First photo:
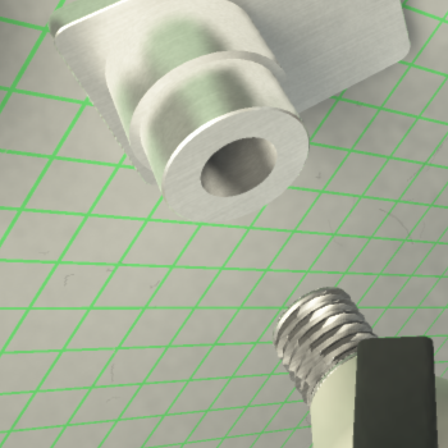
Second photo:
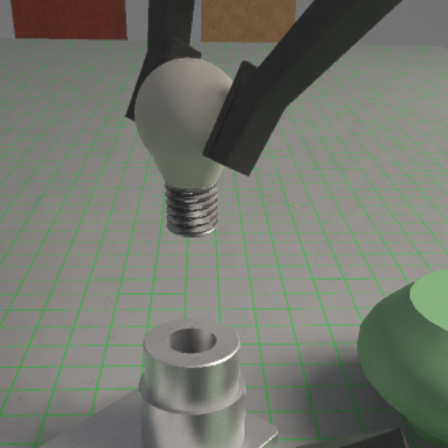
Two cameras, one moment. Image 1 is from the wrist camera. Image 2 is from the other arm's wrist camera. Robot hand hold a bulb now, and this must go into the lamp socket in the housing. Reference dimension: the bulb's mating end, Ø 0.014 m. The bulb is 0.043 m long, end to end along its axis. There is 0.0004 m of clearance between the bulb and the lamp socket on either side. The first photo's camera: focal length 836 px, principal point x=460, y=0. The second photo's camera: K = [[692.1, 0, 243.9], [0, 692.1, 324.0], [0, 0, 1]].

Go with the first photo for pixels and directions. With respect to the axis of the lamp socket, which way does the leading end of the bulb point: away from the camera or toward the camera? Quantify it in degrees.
3° away
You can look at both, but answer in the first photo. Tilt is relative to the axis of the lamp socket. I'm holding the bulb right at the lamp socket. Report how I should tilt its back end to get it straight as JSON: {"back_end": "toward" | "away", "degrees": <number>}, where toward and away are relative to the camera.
{"back_end": "away", "degrees": 3}
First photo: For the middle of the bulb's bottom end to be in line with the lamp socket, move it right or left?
right
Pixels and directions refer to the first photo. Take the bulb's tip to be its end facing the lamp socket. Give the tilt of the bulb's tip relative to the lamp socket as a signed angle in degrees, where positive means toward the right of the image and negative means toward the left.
-5°
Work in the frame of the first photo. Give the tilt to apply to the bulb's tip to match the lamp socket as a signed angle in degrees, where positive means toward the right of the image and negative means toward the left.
+5°
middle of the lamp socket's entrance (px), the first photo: x=239, y=167
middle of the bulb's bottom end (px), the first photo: x=310, y=318
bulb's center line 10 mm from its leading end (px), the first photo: x=340, y=366
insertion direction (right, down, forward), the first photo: [-0.51, -0.54, 0.66]
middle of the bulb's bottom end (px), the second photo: x=192, y=226
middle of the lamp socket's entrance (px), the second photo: x=191, y=340
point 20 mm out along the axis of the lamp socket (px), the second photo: x=190, y=278
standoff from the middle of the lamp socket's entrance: 35.3 mm
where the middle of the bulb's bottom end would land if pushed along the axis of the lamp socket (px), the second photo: x=193, y=339
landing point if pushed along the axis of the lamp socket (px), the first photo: x=235, y=168
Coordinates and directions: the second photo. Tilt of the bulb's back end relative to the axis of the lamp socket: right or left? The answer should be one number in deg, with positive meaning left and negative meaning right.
+1
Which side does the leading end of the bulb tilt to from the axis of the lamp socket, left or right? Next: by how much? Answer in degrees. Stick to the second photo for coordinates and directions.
1° right
